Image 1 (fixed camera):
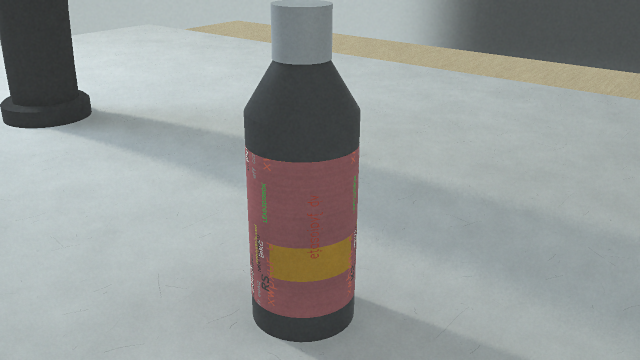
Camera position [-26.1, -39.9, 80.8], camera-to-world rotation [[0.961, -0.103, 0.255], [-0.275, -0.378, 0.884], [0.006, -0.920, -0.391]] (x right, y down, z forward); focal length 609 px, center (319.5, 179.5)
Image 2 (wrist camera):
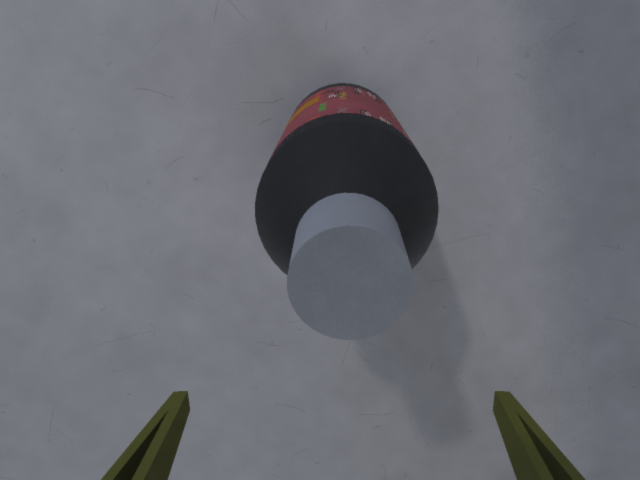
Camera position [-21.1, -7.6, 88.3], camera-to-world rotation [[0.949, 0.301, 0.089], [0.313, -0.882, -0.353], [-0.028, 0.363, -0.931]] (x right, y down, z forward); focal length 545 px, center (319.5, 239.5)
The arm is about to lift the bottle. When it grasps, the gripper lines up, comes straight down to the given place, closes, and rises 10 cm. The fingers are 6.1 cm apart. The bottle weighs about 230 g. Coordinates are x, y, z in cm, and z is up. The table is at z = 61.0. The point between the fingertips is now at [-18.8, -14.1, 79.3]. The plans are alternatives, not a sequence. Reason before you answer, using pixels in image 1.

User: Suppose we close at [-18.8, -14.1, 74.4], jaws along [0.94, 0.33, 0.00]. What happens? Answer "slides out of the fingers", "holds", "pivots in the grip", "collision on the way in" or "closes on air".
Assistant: Open fingertips: [258, 87] and [370, 69]
Their height above the table: 13.4 cm
Way in: clear.
The fingers overlap it by 0.3 cm from their tips.
They meet a corner or a slope.
That's too steep for friction to hold.
Answer: slides out of the fingers

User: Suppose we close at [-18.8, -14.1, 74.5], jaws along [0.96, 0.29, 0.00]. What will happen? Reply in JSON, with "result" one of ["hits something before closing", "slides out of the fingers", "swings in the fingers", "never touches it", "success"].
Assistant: Open fingertips: [255, 86] and [371, 69]
Their height above the table: 13.5 cm
Way in: clear.
The fingers overlap it by 0.3 cm from their tips.
They meet a corner or a slope.
That's too steep for friction to hold.
Answer: {"result": "slides out of the fingers"}

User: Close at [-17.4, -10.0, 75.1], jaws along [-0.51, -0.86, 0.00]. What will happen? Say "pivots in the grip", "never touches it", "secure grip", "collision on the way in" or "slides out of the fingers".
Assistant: Open fingertips: [306, 56] and [336, 34]
Their height above the table: 14.1 cm
Way in: a finger hits the bottle at [311, 3].
Answer: collision on the way in

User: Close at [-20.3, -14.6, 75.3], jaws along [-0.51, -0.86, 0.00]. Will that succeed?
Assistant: Open fingertips: [262, 79] and [305, 49]
Their height above the table: 14.3 cm
Way in: a finger hits the bottle at [300, 2].
Answer: No.

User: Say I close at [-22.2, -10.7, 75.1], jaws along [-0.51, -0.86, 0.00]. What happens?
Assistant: Open fingertips: [202, 66] and [252, 41]
Their height above the table: 14.1 cm
Way in: clear.
Between the pads: nothing. They close 1.9 cm to the side of it.
Answer: The fingers miss it, and close on air.
